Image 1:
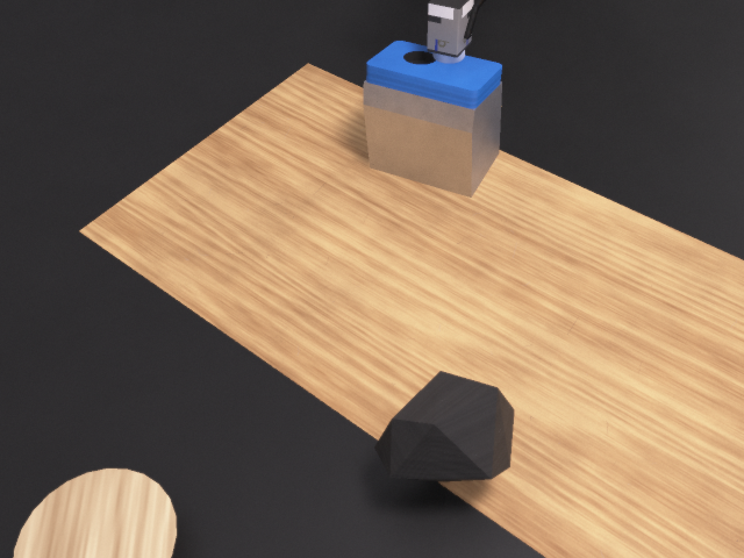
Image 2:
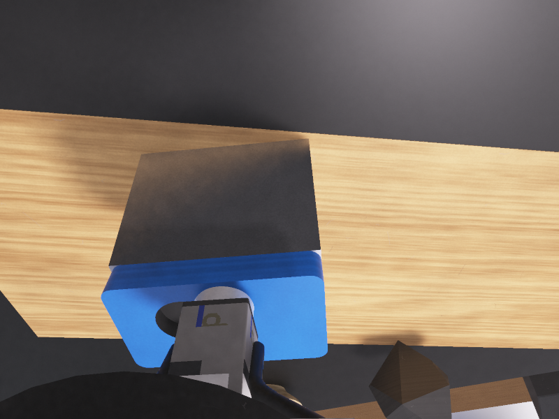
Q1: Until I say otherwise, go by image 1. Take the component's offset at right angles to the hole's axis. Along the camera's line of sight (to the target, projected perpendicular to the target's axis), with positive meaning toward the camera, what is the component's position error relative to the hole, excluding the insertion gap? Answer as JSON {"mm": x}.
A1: {"mm": -2.1}

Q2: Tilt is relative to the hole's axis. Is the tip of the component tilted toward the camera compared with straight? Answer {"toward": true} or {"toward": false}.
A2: {"toward": false}

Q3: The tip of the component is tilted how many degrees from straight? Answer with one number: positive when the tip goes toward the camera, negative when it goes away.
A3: -3.9°

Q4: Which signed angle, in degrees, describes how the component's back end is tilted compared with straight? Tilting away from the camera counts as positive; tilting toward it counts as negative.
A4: -3.9°

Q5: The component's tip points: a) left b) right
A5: b

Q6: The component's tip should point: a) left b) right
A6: a

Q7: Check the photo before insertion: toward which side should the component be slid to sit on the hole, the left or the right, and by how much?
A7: The left, 17.3 mm
